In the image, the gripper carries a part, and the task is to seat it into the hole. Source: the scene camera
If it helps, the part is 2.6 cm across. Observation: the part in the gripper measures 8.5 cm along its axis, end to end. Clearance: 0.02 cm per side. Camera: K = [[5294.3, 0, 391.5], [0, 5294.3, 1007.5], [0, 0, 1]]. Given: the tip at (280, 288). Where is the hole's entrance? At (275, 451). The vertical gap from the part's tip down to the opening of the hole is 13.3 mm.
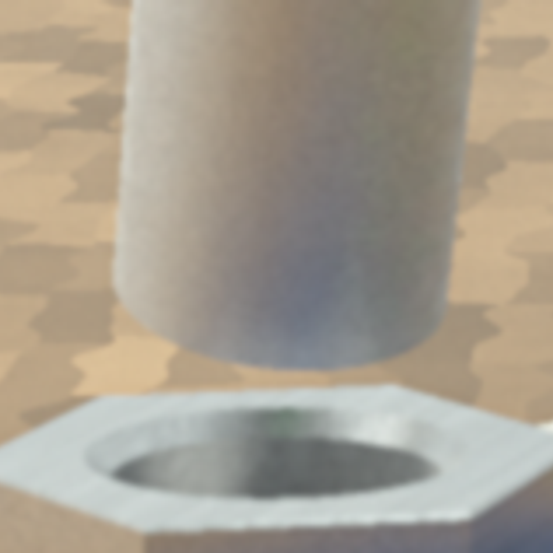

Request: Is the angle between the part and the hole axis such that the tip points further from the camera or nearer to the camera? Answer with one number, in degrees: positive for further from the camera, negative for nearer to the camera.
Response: 16
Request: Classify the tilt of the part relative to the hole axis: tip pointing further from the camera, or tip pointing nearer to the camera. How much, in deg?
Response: 16° further
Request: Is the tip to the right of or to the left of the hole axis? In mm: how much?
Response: 1 mm right
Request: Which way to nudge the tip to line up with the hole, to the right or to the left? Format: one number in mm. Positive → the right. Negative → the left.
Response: -1
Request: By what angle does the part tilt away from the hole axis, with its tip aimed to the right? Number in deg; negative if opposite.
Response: -5
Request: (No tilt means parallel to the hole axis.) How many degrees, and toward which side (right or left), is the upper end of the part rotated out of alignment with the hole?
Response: 5° to the right
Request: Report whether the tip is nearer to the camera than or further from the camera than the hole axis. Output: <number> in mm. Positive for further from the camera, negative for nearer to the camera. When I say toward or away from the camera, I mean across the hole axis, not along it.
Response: -1
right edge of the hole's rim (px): (442, 449)
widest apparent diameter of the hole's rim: 334 px
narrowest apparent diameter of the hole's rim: 80 px
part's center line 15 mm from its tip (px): (296, 113)
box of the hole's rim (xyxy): [109, 412, 442, 493]
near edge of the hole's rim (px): (276, 493)
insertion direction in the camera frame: [0.01, 0.94, 0.34]
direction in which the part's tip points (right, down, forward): [-0.09, 0.80, 0.59]
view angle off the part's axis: 62°
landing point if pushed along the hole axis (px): (283, 456)
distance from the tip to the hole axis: 2 mm
